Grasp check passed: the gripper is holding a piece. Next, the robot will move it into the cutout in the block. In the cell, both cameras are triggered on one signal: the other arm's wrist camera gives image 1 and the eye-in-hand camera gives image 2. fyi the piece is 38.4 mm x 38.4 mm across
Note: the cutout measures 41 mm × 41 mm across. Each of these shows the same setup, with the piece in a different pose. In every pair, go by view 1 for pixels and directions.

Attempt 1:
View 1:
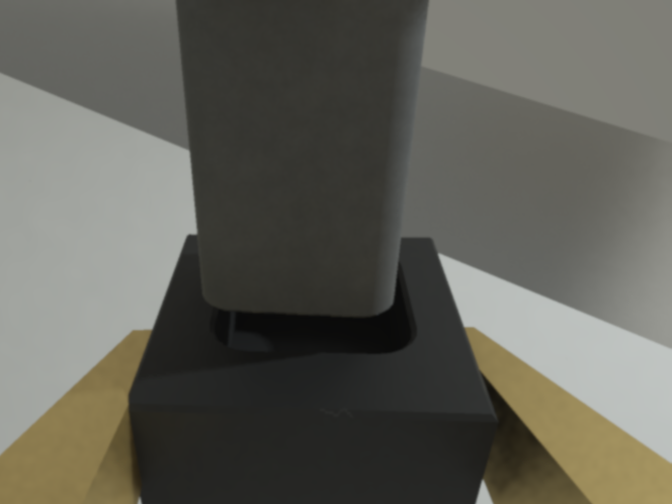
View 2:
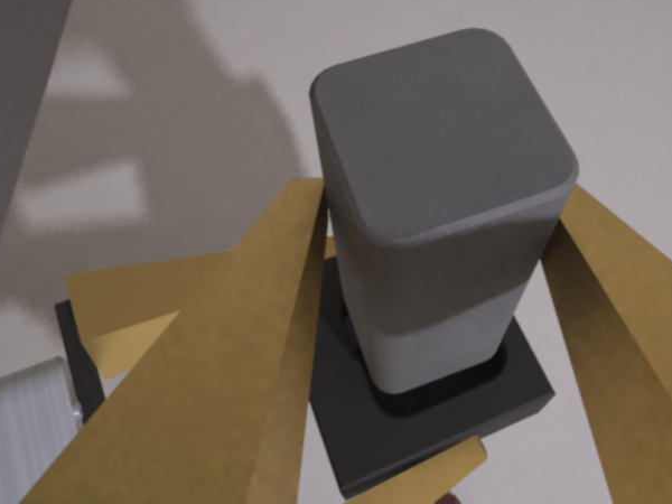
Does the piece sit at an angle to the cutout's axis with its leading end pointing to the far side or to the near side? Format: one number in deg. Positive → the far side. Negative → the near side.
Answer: 0
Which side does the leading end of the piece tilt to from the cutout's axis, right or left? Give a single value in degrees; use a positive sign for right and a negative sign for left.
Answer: 0
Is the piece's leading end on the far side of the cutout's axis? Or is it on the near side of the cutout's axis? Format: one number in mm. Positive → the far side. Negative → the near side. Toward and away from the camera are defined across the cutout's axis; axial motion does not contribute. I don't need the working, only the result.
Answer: 0.1
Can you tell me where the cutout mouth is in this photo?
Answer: (312, 292)

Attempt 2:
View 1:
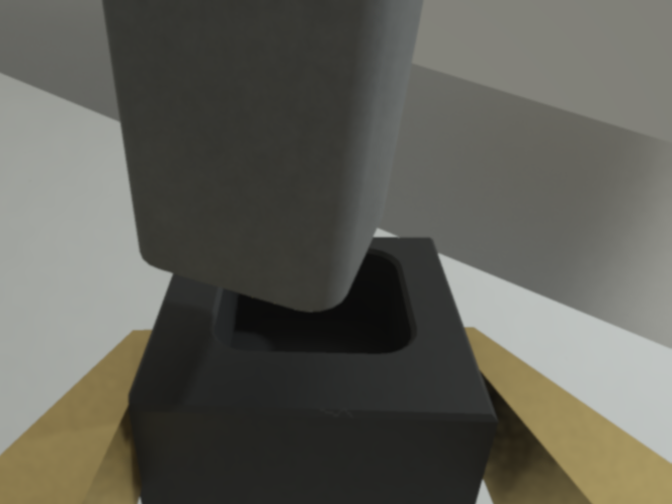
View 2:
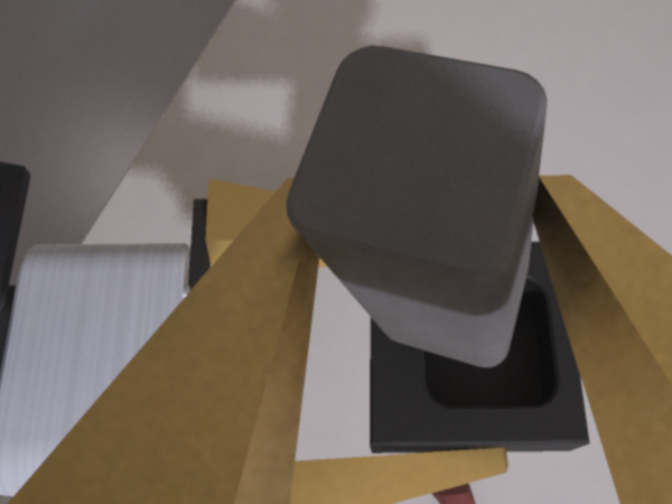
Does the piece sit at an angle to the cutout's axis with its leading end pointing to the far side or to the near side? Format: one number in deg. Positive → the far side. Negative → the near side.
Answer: 9
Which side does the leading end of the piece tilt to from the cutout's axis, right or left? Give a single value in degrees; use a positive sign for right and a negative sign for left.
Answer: -3
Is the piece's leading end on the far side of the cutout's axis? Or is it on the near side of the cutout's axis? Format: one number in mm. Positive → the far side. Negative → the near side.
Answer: -11.6
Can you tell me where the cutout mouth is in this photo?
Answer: (312, 292)

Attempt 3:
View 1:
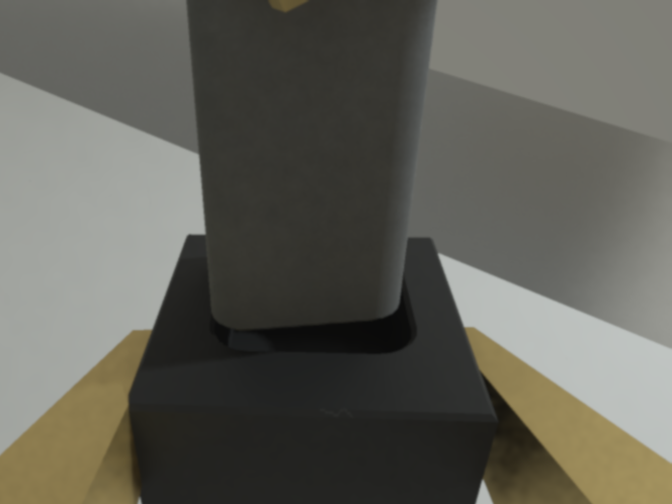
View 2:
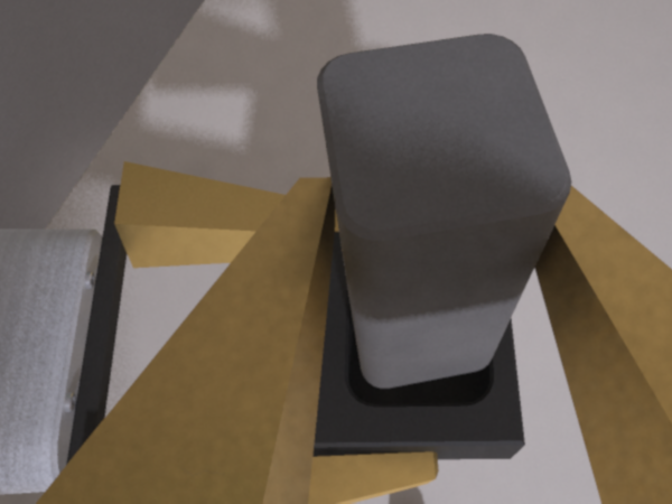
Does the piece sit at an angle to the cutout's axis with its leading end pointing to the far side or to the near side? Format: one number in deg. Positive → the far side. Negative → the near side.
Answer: 0
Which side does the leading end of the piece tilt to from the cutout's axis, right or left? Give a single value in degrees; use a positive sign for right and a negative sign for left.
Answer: 0
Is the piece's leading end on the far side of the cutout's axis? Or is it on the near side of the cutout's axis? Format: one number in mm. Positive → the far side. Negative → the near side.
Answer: 0.1
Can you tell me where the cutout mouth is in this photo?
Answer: (312, 292)

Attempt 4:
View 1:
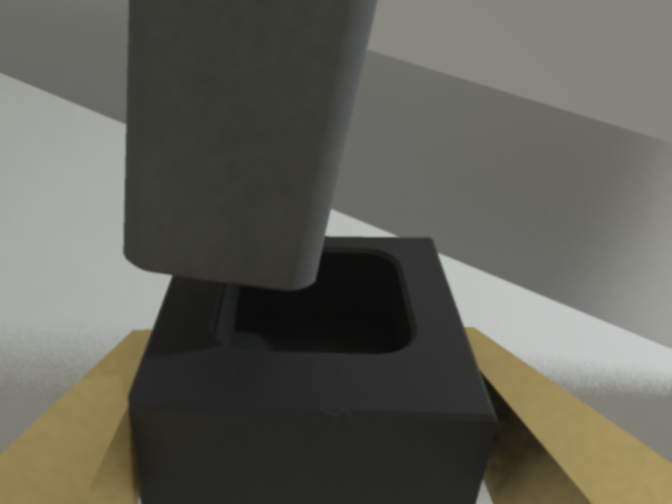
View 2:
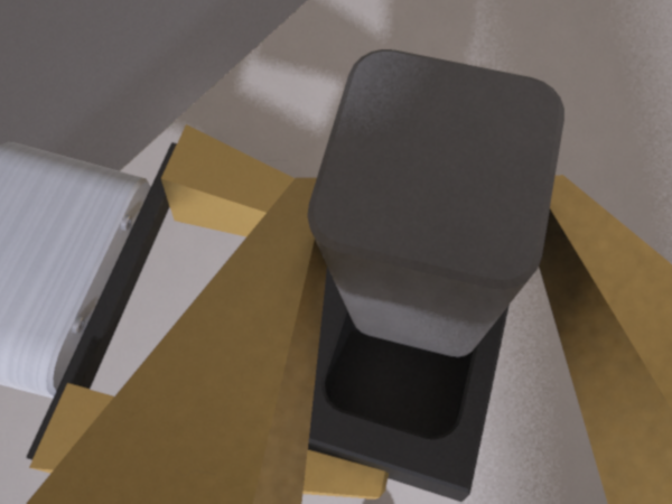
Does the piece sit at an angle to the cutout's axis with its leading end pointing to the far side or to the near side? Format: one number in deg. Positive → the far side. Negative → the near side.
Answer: -1
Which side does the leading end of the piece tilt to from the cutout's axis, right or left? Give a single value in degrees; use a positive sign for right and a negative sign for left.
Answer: -9
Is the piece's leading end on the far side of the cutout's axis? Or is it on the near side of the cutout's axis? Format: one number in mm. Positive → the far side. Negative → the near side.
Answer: 2.4
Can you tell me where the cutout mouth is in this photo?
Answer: (312, 292)

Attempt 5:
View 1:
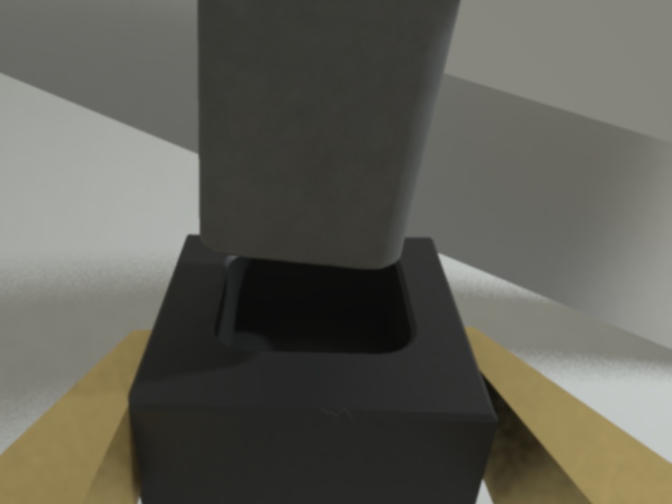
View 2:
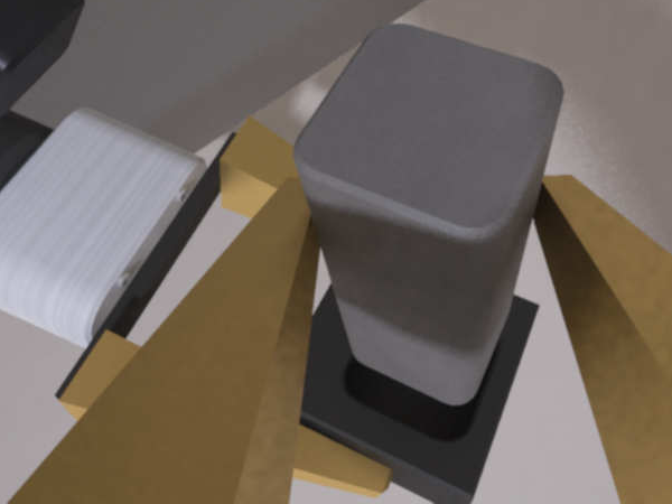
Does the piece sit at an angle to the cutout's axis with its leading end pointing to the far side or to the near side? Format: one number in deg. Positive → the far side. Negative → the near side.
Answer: 4
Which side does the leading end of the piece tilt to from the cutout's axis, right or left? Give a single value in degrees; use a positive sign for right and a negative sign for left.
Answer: -5
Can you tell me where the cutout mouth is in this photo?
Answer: (312, 292)

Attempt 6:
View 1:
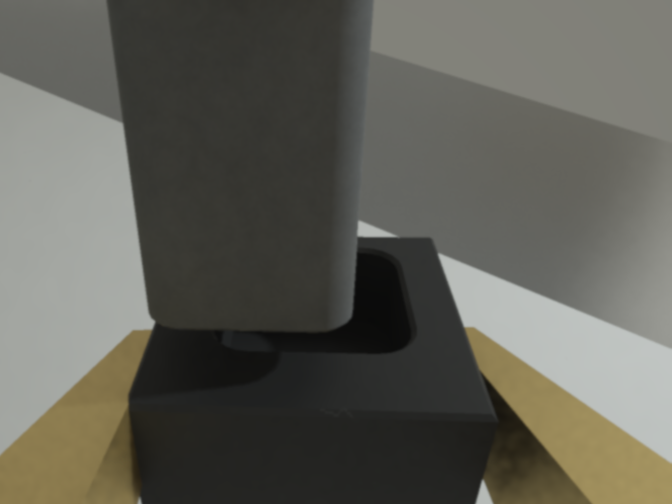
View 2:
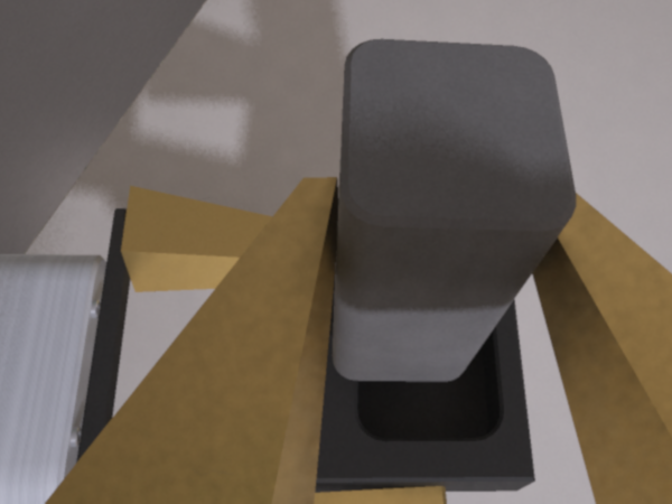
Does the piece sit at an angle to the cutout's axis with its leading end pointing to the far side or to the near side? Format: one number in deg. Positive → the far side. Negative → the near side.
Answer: -3
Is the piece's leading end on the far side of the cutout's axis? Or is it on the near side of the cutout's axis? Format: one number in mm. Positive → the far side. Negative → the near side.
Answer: -8.2
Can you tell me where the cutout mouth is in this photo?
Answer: (312, 292)
